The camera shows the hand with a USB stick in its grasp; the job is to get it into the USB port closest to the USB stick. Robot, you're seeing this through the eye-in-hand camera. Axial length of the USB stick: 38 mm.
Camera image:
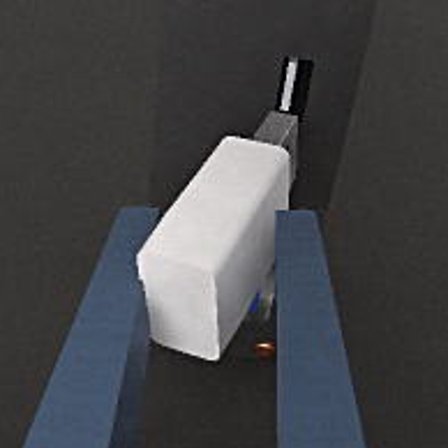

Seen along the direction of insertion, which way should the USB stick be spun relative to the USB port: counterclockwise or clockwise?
It should be spun clockwise.
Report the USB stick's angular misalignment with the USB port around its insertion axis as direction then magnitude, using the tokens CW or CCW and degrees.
CCW 8
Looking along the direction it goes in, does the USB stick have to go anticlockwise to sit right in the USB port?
No
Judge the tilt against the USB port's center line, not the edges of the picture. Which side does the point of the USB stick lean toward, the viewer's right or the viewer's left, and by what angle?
The viewer's right, 12°
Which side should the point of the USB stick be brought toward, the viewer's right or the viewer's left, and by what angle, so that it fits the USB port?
The viewer's left, 12°
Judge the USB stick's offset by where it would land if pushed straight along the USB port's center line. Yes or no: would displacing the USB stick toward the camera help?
Yes
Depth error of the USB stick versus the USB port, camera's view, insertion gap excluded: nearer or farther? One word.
farther
